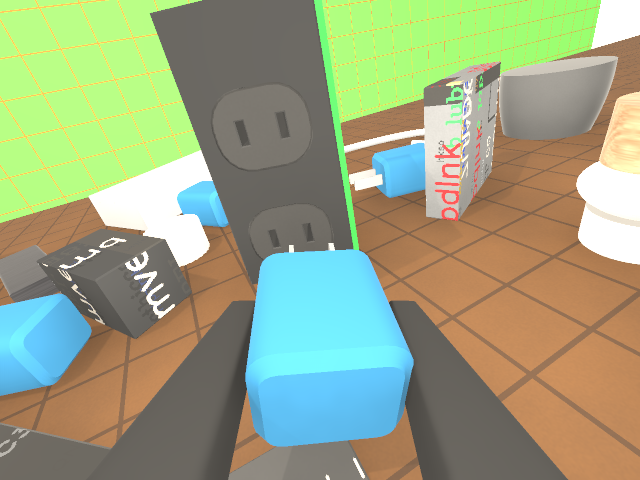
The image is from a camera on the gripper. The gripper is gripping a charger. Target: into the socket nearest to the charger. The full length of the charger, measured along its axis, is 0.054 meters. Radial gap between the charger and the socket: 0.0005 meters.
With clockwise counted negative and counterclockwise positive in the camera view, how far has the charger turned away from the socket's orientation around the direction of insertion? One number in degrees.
-11°

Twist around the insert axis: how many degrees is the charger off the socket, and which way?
11°, clockwise

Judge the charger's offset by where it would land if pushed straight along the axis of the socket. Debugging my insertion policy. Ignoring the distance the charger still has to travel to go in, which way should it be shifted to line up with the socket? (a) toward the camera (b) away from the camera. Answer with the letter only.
b

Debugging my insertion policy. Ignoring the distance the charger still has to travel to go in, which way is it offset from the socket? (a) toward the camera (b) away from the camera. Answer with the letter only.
a

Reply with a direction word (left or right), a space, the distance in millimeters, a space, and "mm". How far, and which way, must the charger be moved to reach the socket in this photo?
left 7.2 mm

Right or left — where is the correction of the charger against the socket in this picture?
Left

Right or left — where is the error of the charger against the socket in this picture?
Right

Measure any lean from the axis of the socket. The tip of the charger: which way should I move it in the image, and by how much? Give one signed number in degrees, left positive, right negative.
-4°

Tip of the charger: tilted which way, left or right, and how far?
4° to the left
